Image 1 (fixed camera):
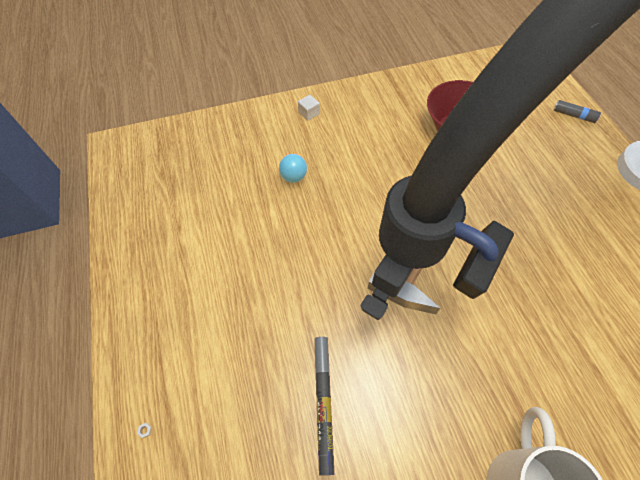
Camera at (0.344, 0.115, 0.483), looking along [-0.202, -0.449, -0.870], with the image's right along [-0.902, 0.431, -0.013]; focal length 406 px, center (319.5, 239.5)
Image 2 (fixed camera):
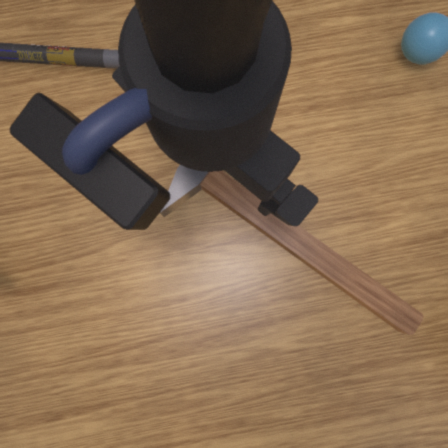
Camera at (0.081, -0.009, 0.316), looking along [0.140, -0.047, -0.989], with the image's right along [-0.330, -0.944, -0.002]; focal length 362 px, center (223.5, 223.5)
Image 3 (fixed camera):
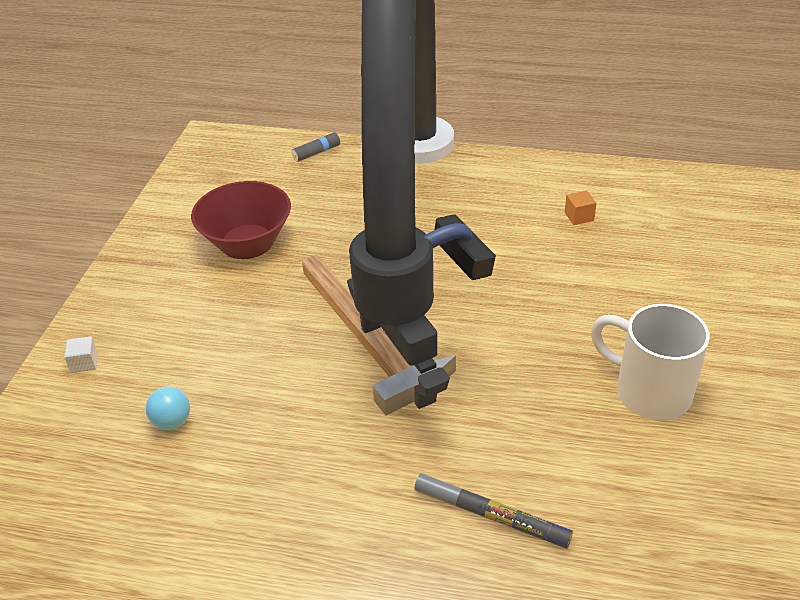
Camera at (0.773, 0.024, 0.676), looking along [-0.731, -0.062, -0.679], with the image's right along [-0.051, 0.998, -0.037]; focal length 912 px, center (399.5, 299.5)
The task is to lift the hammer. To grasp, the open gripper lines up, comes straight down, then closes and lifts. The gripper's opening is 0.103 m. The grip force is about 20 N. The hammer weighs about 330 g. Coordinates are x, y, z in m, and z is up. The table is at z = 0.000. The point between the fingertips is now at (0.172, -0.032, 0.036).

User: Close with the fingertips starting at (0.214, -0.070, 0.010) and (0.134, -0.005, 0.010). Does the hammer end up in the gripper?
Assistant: Yes.
